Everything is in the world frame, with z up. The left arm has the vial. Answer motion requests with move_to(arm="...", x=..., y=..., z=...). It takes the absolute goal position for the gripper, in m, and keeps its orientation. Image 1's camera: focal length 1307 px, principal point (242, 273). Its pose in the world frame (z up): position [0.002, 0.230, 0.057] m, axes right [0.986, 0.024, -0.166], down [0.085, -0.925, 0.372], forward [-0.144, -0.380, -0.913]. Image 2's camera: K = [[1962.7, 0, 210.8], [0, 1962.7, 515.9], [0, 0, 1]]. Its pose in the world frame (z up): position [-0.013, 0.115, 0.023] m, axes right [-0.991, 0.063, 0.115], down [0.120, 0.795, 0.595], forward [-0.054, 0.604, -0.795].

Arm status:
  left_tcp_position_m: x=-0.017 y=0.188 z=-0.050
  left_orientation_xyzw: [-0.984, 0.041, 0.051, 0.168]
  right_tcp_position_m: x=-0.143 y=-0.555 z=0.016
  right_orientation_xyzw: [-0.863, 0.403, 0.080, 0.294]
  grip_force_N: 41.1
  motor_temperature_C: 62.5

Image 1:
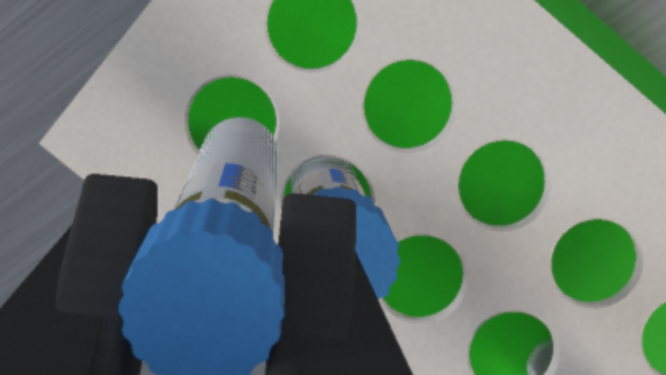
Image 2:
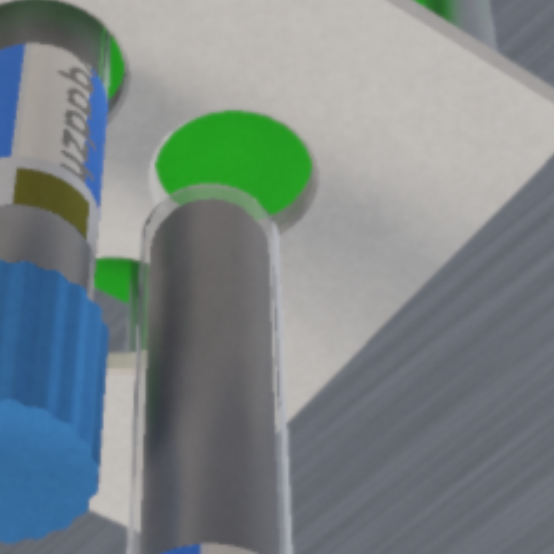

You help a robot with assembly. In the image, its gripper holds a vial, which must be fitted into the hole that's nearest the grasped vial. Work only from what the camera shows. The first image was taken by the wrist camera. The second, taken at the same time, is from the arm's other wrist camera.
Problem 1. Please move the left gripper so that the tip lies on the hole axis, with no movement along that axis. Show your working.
Now at x=-0.017 y=0.188 z=-0.050
Move by x=-0.002 y=0.003 z=0.000
x: -0.017 - 0.002 = -0.019
y: 0.188 + 0.003 = 0.191
z: -0.050 + 0.000 = -0.050
So: move_to(arm="left", x=-0.019, y=0.191, z=-0.050)
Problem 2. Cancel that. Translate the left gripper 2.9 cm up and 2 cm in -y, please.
move_to(arm="left", x=-0.017, y=0.168, z=-0.021)
